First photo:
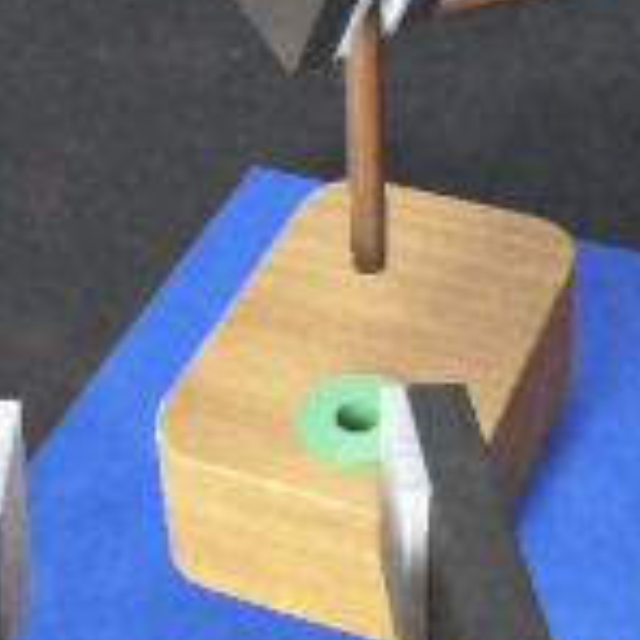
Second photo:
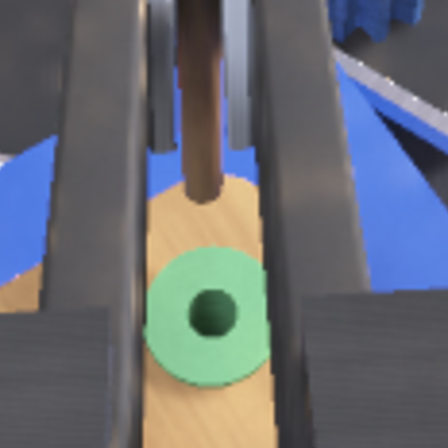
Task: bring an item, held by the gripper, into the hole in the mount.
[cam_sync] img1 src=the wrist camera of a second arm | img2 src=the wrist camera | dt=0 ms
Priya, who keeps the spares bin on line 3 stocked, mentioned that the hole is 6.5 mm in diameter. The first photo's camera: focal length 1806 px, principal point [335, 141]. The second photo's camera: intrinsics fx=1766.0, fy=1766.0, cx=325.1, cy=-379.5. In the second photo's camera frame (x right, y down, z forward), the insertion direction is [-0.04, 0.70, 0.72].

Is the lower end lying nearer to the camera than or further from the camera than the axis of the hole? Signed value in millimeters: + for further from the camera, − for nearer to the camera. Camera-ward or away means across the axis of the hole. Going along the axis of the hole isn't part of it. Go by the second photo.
3.0

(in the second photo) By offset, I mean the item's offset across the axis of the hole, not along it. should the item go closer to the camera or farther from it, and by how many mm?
closer to the camera, 3.0 mm

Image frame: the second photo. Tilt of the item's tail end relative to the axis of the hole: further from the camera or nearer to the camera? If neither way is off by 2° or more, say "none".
none

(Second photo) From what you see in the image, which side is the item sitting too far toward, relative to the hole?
The left

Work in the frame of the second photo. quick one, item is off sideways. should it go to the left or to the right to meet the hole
to the right

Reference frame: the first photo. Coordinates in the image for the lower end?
[369, 263]

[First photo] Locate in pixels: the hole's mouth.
[357, 417]

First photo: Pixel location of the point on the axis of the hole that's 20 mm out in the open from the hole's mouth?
[353, 308]

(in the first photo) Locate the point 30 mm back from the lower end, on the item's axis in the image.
[363, 71]

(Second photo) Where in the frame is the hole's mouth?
[212, 313]

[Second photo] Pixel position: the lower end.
[203, 185]

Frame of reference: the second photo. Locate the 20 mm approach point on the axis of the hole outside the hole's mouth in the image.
[211, 244]

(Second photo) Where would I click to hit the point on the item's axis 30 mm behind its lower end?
[199, 52]

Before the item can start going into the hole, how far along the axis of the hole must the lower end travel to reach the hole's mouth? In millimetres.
29.3 mm

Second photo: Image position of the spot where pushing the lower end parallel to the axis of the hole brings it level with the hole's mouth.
[205, 291]

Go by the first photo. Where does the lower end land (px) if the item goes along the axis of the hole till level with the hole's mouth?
[374, 425]
